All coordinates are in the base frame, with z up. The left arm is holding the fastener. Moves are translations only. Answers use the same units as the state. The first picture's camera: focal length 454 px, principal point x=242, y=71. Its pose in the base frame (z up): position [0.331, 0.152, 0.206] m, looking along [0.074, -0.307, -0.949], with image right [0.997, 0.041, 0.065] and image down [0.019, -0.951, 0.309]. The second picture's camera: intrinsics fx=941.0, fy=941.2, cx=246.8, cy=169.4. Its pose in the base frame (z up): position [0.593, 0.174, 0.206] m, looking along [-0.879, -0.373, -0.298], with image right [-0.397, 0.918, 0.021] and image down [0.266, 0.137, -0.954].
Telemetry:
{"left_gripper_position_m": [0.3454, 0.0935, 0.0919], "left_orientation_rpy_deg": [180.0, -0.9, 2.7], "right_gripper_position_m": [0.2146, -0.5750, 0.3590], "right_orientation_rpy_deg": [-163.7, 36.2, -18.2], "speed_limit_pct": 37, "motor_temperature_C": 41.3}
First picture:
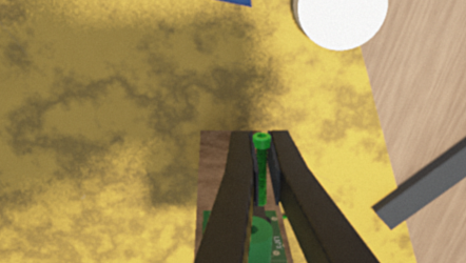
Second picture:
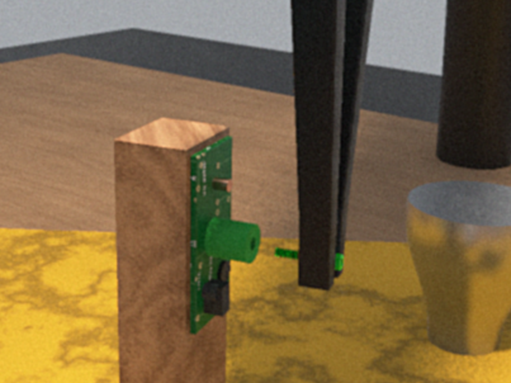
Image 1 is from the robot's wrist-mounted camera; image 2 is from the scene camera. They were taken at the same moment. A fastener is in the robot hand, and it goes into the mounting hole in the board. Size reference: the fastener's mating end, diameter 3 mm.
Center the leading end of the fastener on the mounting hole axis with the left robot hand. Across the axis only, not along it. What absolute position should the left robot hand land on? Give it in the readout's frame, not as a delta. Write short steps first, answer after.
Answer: Now at [0.3454, 0.0935, 0.0919]
Move by [-0.0026, 0.0000, 0.0001]
x: 0.3454 - 0.0026 = 0.3428
y: 0.0935 + 0.0000 = 0.0935
z: 0.0919 + 0.0001 = 0.0920
Final answer: [0.3428, 0.0935, 0.0920]

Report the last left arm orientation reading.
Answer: [180.0, -0.9, 2.7]
